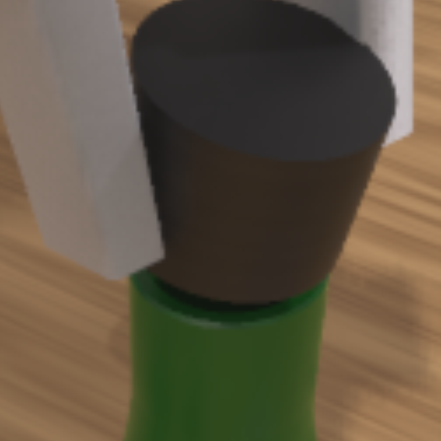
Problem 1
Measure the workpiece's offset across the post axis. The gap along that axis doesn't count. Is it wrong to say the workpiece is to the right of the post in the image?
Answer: Yes

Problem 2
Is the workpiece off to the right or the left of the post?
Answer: It's off to the left.

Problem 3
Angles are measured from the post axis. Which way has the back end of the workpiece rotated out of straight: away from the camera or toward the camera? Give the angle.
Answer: Toward the camera, 3°

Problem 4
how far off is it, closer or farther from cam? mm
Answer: closer, 2.3 mm

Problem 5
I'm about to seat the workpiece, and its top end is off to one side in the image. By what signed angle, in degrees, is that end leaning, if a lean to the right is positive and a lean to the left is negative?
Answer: 11°
